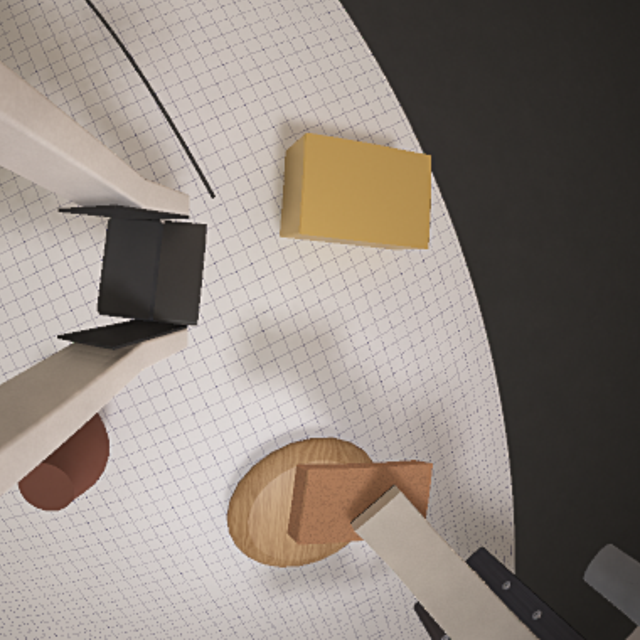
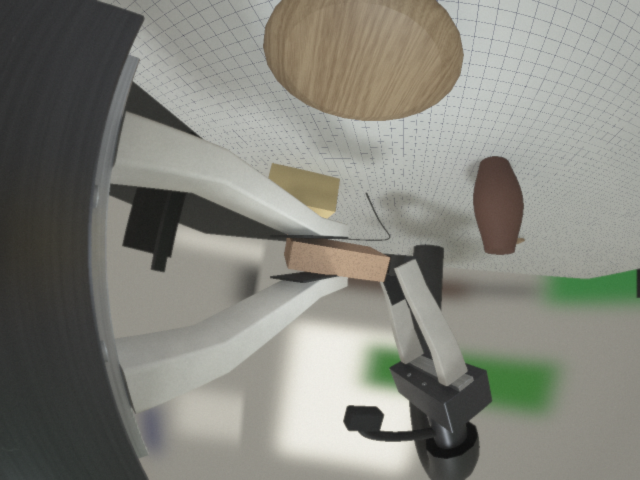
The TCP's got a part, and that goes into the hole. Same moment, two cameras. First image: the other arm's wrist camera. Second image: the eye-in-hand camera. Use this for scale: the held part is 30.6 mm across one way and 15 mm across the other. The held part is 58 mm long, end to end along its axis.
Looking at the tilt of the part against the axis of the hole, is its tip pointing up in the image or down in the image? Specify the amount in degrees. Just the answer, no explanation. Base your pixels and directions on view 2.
5 deg down
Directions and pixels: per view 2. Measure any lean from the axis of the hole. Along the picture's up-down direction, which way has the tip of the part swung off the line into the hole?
Downward
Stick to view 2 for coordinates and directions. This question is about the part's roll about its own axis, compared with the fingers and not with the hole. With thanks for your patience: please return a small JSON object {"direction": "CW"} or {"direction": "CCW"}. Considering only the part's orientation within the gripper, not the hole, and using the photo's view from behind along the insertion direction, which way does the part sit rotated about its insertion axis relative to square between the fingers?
{"direction": "CW"}
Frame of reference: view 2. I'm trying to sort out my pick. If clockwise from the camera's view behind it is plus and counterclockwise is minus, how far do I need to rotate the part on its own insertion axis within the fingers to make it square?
-11°
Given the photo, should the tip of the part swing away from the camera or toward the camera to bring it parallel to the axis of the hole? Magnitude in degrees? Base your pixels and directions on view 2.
0 deg
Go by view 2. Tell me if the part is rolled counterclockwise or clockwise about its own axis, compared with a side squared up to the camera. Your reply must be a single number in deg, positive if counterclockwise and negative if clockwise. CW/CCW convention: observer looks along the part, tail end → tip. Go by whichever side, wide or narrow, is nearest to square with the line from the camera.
-11
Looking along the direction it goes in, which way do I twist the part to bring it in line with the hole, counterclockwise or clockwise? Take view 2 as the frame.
Twist it 11° counterclockwise.
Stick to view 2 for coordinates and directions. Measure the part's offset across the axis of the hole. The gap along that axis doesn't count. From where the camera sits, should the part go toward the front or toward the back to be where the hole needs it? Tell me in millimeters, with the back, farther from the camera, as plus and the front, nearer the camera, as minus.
+84.9 mm
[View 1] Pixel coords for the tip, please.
(296, 503)
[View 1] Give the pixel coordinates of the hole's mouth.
(202, 277)
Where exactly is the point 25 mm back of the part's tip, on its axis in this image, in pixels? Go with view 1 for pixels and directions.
(354, 501)
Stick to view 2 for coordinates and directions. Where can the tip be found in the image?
(377, 263)
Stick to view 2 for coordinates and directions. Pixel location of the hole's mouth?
(382, 263)
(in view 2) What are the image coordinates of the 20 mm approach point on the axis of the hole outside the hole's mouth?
(364, 262)
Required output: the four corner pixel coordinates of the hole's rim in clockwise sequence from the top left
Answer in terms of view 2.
(376, 254), (390, 256), (388, 273), (374, 269)
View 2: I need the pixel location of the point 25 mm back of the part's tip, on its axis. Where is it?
(340, 257)
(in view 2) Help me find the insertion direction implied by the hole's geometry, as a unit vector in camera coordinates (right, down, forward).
[0.97, 0.09, 0.22]
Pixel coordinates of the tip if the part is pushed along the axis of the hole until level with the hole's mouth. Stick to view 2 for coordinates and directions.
(435, 266)
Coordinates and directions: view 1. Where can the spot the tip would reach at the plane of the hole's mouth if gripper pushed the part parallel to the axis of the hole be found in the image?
(176, 494)
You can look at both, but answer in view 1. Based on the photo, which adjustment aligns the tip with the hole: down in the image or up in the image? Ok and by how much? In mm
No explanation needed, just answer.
82.9 mm up
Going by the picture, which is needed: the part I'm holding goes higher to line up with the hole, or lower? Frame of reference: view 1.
higher
